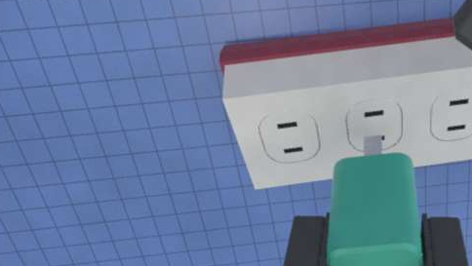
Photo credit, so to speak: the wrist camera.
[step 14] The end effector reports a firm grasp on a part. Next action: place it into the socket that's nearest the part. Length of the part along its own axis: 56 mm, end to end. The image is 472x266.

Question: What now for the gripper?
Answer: Swing the part's back end 7 deg right and 7 deg away from the camera, pivoting on its tip. Turn it 4 deg clockwise, as seen from its back end. Shift the part 2 mm right and 1 mm towards the camera. Then slide it straight in.
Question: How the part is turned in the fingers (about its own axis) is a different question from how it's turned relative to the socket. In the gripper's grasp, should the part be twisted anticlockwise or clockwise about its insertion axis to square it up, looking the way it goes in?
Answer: Clockwise
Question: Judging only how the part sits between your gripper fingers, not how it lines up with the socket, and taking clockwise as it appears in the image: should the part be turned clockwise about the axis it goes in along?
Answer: Yes
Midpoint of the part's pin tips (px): (375, 150)
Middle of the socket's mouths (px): (374, 126)
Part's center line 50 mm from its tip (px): (376, 257)
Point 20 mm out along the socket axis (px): (383, 164)
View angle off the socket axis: 43 deg
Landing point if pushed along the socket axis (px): (370, 130)
